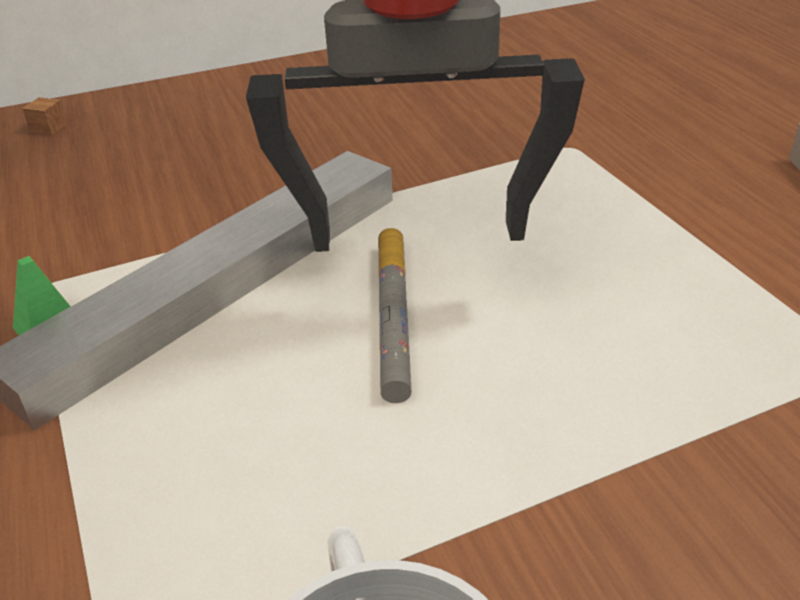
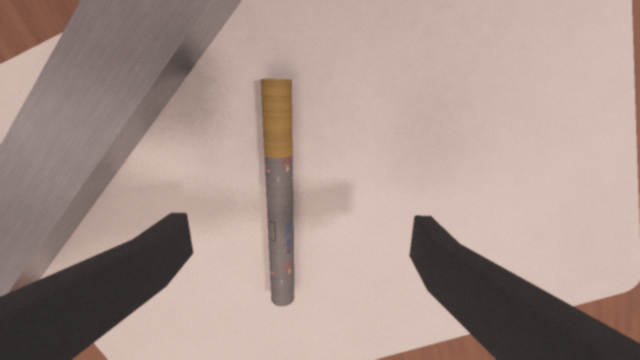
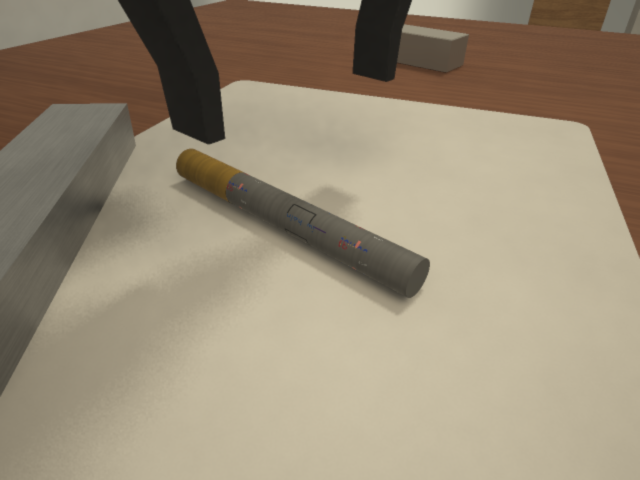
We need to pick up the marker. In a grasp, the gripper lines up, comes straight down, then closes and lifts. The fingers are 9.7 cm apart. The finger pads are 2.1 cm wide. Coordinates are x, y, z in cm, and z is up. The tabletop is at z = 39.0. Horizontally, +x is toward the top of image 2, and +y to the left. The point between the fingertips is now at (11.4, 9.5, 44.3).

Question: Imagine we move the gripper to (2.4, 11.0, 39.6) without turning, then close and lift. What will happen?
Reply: The fingers miss it, and close on air.

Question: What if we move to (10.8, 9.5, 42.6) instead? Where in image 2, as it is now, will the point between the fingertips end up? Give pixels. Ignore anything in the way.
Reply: (303, 230)

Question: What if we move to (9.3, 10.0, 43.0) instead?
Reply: (293, 259)
